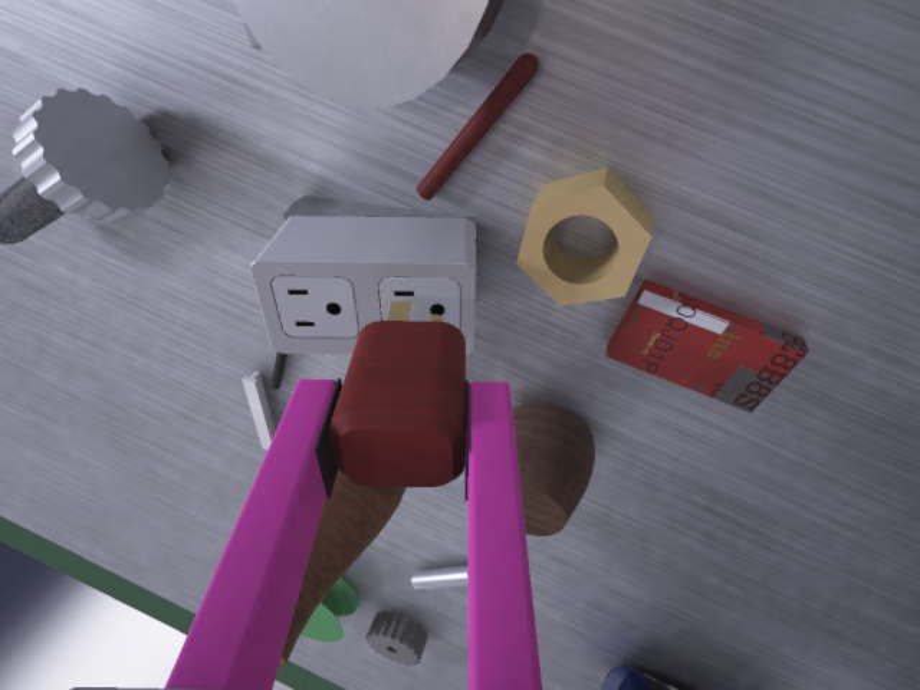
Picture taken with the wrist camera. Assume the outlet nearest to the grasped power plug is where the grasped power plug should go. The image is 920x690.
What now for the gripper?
It's lined up and straight, so guide it straight in.
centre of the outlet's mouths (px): (420, 309)
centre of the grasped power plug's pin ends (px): (418, 319)
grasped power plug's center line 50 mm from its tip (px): (401, 429)
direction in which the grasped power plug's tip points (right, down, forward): [0.01, -0.59, 0.81]
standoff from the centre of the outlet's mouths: 5.8 mm
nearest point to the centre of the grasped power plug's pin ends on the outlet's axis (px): (418, 319)
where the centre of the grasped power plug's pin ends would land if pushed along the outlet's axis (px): (419, 310)
